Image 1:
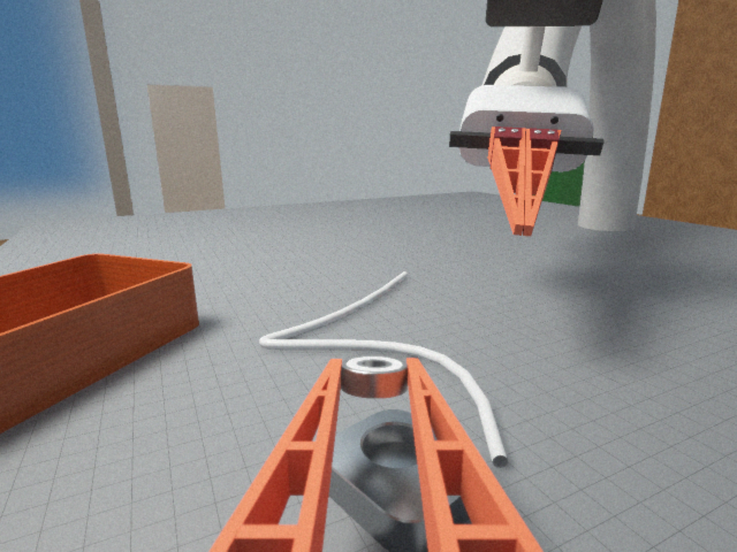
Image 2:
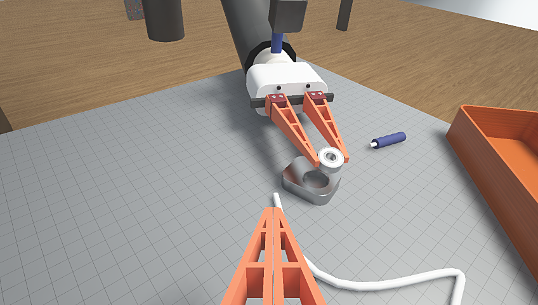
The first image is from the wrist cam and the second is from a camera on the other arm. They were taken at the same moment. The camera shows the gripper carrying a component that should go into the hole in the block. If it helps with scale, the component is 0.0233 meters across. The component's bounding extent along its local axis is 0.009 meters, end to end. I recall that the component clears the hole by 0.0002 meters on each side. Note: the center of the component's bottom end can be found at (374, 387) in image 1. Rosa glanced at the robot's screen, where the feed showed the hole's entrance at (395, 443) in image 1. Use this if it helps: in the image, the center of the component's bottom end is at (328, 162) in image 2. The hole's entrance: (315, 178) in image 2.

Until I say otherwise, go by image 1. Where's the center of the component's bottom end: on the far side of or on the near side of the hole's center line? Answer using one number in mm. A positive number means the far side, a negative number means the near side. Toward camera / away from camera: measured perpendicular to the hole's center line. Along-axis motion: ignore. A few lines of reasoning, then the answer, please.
Image 1: lower end at (374, 387), hole at (395, 443)
Image 2: lower end at (328, 162), hole at (315, 178)
Let g be the gap along the axis, d the offset away from image 1's camera, and s the offset to the right in image 1
s ≈ -7.7 mm
In image 1 it looks 18.0 mm out along the axis: 0.79 g + 0.61 d + 0.02 s = 18.0
In image 2 it looks 15.9 mm out along the axis: 0.74 g - 0.59 d - 0.3 s = 15.9
Solving: g = 20.7 mm, d = 2.9 mm
Final answer: 2.9

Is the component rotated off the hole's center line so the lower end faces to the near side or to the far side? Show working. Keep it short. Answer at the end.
If it were straight, the component would be seen about 59° from end-on
It's seen about 72° from end-on
Its rear end leans 72 - 59 = 13° to the far side, so its lower end points to the near side
Final answer: Near side

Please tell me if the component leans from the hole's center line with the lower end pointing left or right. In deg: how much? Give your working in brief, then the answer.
Lower end at (374, 387)
10 mm back along its center line: (374, 359)
If it were straight, that would be at (373, 361)
The difference has a component of 0.5 px right
At about 2.89 px/mm, that's 0.5 / 2.89 = 0.2 mm
Its rear end leans asin(0.2 / 10) = 1° that way, so its lower end points left
Final answer: 1° left

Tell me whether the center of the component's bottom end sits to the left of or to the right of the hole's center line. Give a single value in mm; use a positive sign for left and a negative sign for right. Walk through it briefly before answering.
Lower end at (374, 387), hole at (395, 443)
Gap along the axis ≈ 20.6 mm
Pushed straight in, it lands at (374, 437)
Its miss has a component of 21.4 px left
Scale that way ≈ 2.78 px/mm
Offset = 21.4 / 2.78 = 7.7 mm
Final answer: 7.7
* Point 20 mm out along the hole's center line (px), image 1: (396, 393)
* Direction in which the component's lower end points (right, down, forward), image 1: [-0.02, 1.00, 0.06]
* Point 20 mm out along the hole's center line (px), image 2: (319, 161)
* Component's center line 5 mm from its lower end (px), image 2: (329, 159)
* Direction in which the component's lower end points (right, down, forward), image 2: [-0.08, 0.62, 0.78]
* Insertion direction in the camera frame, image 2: [-0.05, 0.79, 0.62]
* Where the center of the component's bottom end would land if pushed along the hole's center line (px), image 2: (324, 179)

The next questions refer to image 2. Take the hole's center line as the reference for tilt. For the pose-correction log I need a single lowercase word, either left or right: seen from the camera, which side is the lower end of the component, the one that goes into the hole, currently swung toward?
left

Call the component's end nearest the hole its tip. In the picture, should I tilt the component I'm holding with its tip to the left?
No

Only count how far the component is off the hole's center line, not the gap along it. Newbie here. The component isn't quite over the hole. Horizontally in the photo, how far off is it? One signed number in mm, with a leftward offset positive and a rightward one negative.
-8.1 mm

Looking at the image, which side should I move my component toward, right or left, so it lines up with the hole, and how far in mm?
Left, 8.1 mm
